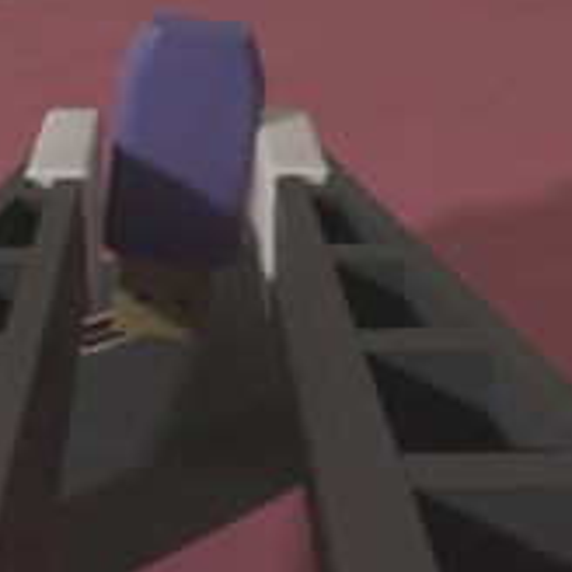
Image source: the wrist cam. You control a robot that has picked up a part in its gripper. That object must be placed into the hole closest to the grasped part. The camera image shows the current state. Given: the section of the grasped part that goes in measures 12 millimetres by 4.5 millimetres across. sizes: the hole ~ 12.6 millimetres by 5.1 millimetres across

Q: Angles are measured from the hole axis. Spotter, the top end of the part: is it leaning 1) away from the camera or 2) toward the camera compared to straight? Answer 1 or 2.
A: 2

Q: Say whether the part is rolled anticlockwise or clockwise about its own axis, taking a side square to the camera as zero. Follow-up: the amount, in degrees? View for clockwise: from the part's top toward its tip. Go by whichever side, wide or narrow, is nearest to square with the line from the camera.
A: 4° anticlockwise

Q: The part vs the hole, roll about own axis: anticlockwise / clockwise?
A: clockwise

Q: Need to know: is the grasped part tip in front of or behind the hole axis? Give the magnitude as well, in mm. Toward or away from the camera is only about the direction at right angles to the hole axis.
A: 2 mm in front

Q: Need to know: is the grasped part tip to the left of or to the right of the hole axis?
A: right

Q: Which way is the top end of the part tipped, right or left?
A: It's tipped right.

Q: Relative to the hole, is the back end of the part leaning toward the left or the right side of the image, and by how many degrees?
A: Toward the right side, 6 degrees

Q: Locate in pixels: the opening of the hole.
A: [117, 325]

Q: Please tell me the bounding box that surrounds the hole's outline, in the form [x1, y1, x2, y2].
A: [66, 303, 168, 350]

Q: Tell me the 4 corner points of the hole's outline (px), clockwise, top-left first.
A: [66, 331], [147, 303], [168, 320], [85, 350]

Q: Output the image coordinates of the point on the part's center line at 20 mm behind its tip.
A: [177, 191]

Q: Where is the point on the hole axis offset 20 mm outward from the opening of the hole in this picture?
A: [117, 181]

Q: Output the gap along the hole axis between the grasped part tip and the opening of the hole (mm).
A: 1

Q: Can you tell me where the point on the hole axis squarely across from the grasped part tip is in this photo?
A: [117, 318]

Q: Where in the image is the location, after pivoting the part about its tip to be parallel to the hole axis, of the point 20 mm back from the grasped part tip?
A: [159, 178]

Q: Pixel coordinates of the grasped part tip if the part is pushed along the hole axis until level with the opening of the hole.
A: [158, 333]
